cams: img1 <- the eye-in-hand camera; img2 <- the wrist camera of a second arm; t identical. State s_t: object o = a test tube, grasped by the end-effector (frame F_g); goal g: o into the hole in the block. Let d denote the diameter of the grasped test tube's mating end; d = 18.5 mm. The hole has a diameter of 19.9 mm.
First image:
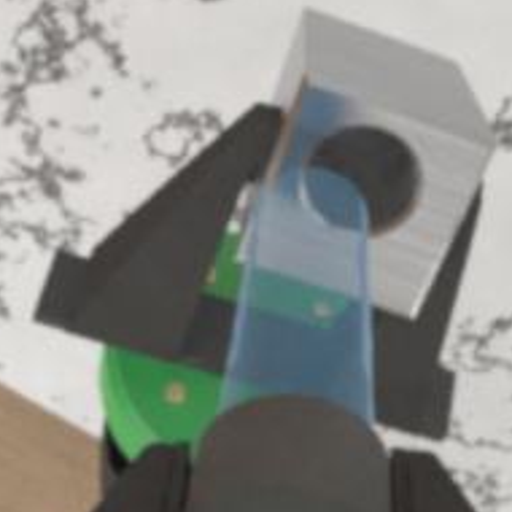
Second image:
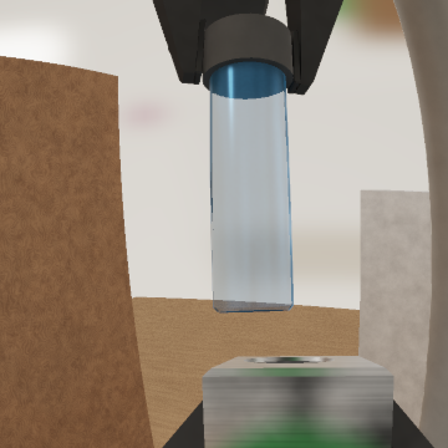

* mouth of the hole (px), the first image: (361, 183)
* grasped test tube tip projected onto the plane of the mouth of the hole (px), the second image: (254, 361)
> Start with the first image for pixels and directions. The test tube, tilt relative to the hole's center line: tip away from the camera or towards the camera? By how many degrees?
towards, 3.6 degrees
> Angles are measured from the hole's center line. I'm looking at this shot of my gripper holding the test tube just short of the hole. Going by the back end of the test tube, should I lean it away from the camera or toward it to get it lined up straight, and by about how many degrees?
Toward the camera, 3.6°
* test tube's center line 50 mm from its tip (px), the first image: (295, 419)
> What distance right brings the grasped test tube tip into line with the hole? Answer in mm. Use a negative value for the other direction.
8.8
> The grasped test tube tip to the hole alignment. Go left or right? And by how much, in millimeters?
right, 8.8 mm
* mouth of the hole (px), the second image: (289, 359)
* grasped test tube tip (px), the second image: (253, 311)
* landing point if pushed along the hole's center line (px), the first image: (310, 186)
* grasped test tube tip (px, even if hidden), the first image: (310, 215)
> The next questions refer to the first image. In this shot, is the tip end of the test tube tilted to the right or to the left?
It's tilted to the right.
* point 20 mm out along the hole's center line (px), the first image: (367, 234)
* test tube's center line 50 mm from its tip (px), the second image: (248, 108)
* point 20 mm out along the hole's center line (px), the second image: (288, 275)
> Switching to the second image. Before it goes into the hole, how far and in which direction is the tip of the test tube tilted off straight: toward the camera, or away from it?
4.1° away from the camera
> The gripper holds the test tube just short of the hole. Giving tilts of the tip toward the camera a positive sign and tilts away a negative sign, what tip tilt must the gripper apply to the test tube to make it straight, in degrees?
+4.1°
